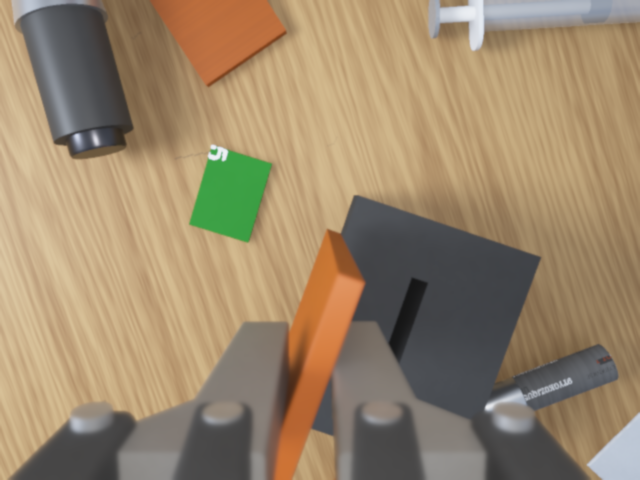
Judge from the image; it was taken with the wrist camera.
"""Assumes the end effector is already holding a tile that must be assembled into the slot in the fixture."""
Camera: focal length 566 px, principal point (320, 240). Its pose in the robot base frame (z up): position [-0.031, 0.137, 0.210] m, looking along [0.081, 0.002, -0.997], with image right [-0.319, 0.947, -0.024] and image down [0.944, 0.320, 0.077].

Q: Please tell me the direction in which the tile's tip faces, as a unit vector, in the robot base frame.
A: [-0.01, -0.04, -1.00]
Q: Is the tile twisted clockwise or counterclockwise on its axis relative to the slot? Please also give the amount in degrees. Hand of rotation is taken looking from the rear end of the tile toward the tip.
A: Clockwise, 1°
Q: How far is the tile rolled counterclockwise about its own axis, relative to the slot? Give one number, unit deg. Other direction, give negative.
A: -1
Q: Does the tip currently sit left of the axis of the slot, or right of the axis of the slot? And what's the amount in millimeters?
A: Left, 27.6 mm
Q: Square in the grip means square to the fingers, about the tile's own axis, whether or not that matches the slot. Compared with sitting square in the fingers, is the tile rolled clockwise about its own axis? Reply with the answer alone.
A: Yes
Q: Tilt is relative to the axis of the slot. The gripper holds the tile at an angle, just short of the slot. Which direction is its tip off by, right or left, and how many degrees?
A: Left, 2 degrees
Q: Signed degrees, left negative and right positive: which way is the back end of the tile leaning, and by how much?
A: +2°
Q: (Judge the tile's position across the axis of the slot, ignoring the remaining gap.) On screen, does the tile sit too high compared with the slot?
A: Yes
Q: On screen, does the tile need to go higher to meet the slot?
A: No
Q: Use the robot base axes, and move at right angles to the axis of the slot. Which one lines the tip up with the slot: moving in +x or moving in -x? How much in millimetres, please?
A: +x, 7.1 mm
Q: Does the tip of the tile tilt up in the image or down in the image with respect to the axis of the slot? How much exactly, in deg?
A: Up, 1°
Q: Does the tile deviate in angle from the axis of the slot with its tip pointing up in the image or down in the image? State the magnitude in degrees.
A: Up, 1°
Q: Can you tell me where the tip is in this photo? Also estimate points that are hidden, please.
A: (313, 286)
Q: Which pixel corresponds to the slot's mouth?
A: (400, 334)
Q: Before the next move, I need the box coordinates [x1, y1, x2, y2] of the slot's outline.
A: [373, 277, 428, 391]
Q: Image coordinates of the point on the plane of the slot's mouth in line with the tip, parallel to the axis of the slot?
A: (314, 282)
